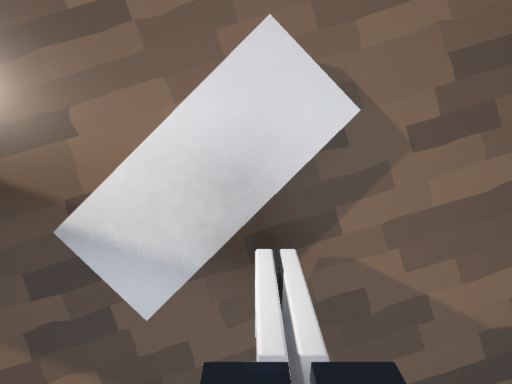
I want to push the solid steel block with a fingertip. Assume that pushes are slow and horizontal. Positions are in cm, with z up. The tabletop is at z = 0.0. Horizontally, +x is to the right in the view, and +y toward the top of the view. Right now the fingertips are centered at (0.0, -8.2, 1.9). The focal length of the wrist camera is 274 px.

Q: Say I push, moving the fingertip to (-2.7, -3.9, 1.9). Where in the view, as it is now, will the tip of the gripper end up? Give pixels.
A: (207, 165)

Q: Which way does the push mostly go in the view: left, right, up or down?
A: up

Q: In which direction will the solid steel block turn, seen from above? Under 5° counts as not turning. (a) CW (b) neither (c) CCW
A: b

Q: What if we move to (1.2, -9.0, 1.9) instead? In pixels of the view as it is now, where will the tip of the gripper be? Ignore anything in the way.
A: (304, 290)

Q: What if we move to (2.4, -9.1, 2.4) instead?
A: (338, 297)

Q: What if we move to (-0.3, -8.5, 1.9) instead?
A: (268, 278)
